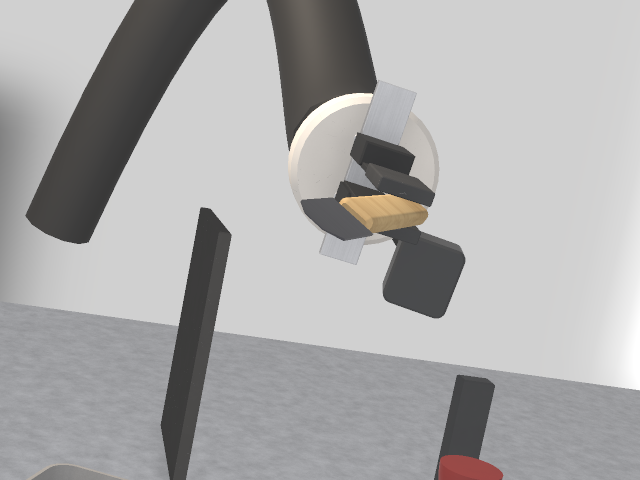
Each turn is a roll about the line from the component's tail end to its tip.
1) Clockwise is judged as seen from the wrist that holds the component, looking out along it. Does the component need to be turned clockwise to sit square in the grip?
Yes

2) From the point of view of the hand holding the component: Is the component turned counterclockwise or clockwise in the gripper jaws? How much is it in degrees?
Counterclockwise, 19°
